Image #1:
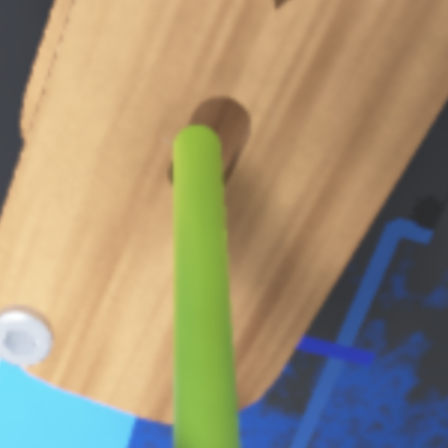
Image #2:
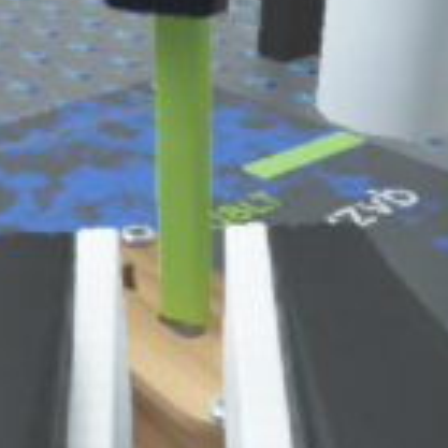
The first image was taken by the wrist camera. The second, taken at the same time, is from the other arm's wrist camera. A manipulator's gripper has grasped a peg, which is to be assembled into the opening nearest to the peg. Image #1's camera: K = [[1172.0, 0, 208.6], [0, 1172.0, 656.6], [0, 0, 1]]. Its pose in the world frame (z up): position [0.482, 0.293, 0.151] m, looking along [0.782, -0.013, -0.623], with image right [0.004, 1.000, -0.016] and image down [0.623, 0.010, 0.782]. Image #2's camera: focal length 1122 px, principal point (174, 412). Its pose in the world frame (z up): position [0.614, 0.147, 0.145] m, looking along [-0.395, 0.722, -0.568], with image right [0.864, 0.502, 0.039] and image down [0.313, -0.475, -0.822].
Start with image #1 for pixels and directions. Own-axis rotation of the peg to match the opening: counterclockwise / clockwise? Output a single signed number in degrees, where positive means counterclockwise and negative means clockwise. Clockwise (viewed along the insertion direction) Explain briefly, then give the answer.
Across its tip, its midline runs from (180, 173) to (214, 172)
Matched to the opening, that would run from (182, 166) to (213, 180)
So it's rolled about 25° counterclockwise
Answer: -25

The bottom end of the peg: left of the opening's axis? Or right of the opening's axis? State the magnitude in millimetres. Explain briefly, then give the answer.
Tip at (197, 173), opening at (209, 151)
Gap along the axis ≈ 1.9 mm
Pushed straight in, it lands at (198, 162)
Its miss has a component of 10.9 px left
Scale that way ≈ 11.09 px/mm
Offset = 10.9 / 11.09 = 1.0 mm
Answer: left, 1.0 mm

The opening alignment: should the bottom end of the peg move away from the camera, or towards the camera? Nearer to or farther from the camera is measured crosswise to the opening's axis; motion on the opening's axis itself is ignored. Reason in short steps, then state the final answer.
Image #1: tip at (197, 173), opening at (209, 151)
Image #2: tip at (184, 318), opening at (181, 323)
Let g be the gap along the axis, d the offset away from image #1's camera, and s the offset to the right in image #1
s ≈ -1.0 mm
In image #1 it looks 1.9 mm out along the axis: 0.47 g + 0.88 d + 0.01 s = 1.9
In image #2 it looks 0.9 mm out along the axis: 0.87 g - 0.26 d + 0.43 s = 0.9
Solving: g = 1.9 mm, d = 1.2 mm
Answer: towards

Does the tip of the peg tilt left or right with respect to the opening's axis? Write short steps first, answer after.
Tip at (197, 173)
30 mm back along its center line: (203, 359)
If it were straight, that would be at (188, 387)
The difference has a component of 13.7 px right
At about 13.73 px/mm, that's 13.7 / 13.73 = 1.0 mm
Its tail end leans asin(1.0 / 30) = 2° that way, so its tip points left
Answer: left

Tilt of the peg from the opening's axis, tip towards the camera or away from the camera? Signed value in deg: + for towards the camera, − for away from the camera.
-5

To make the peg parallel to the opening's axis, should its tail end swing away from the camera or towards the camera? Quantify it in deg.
away, 5°

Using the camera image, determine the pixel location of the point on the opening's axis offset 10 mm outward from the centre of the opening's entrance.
(207, 211)

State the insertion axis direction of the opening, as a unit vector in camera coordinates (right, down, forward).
[0.02, -0.78, 0.62]

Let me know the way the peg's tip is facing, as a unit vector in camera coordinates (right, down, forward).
[-0.02, -0.73, 0.68]

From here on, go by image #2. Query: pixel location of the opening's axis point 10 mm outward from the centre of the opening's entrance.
(184, 270)

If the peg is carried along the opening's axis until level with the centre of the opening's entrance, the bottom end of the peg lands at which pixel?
(184, 328)

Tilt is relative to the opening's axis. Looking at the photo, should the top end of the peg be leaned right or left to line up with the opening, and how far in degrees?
Right, 3°

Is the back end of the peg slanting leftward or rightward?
It slants leftward.
